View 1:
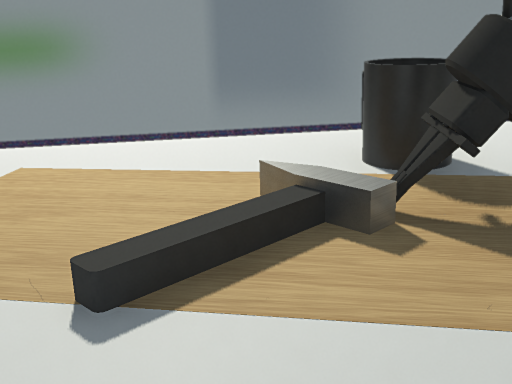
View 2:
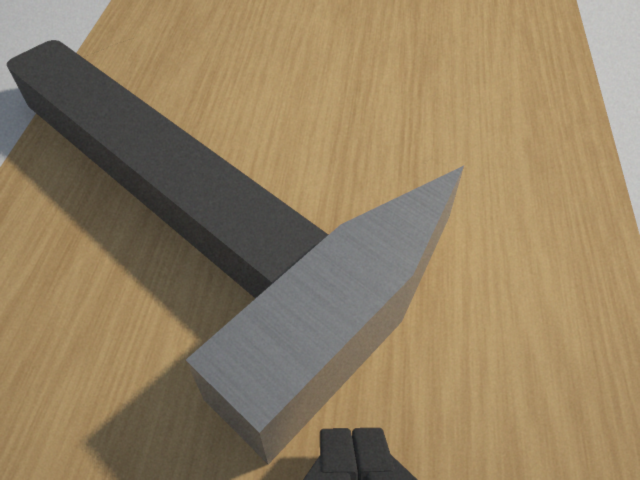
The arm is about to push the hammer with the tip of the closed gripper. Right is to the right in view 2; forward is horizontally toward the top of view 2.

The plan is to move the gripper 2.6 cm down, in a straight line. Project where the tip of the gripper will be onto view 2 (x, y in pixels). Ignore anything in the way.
(348, 467)

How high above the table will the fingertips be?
-1.8 cm

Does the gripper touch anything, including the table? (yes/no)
yes
